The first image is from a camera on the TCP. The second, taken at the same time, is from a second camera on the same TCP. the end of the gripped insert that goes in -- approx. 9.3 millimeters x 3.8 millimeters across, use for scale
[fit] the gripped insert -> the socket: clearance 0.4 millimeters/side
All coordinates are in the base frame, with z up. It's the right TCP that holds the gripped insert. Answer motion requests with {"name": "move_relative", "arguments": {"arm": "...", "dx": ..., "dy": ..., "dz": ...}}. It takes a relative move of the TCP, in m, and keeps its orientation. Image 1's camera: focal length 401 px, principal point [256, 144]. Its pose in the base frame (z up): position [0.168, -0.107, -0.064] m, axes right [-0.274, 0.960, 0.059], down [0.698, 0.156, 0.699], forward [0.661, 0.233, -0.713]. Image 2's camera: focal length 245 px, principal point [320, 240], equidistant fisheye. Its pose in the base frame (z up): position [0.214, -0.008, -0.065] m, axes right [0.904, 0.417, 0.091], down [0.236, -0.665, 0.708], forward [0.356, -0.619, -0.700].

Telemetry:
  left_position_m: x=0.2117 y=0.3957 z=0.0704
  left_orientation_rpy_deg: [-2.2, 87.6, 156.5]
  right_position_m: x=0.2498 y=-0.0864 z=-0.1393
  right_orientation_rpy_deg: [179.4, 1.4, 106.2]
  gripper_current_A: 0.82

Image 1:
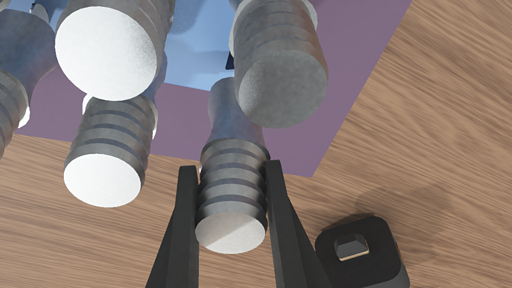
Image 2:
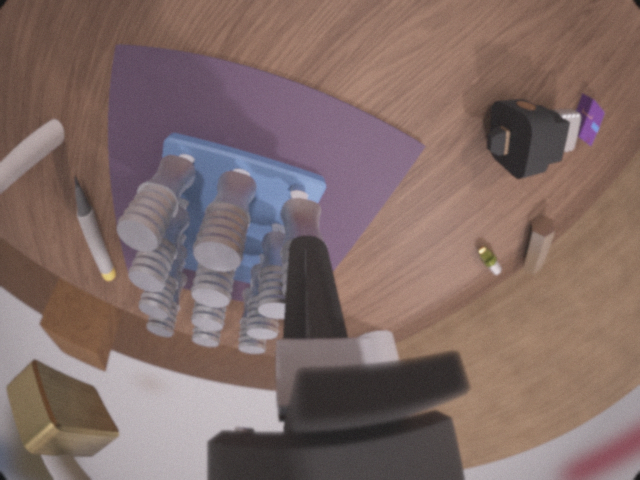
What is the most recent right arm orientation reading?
[179.4, 1.4, 106.2]
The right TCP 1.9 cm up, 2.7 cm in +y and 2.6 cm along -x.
{"name": "move_relative", "arguments": {"arm": "right", "dx": -0.0260, "dy": 0.0270, "dz": 0.0190}}
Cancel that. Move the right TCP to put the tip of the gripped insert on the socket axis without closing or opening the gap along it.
{"name": "move_relative", "arguments": {"arm": "right", "dx": -0.0006, "dy": -0.0027, "dz": 0.0000}}
